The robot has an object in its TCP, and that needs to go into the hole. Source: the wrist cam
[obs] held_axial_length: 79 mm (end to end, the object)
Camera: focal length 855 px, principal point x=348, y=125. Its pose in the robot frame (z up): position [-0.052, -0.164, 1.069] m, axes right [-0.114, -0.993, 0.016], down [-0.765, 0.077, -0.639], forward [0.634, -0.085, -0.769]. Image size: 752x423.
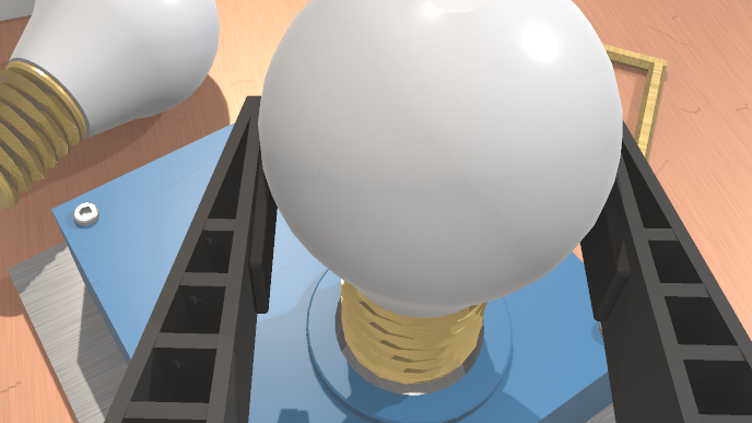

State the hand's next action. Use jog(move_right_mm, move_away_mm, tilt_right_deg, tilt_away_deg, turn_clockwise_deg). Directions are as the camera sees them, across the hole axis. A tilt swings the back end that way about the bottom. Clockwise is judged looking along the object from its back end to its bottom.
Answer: jog(0.1, -0.4, 0, 0, 0)

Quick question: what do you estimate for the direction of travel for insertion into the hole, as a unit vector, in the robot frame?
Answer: [0.00, 0.00, -1.00]

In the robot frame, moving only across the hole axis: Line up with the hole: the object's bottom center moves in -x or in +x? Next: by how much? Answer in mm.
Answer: -x, 0.4 mm

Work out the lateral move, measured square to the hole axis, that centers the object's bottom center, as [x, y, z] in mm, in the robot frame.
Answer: [-0.4, 0.0, 0.0]

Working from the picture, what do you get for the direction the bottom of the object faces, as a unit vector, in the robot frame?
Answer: [-0.01, 0.00, -1.00]
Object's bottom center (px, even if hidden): x=409, y=320
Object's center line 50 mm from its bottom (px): x=433, y=152
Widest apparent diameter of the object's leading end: 128 px
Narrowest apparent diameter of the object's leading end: 115 px
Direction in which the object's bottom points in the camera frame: [-0.01, 0.64, 0.77]
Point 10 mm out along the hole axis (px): x=413, y=296
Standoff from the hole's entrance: 0.2 mm
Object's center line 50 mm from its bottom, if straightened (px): x=434, y=153
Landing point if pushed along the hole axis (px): x=409, y=320
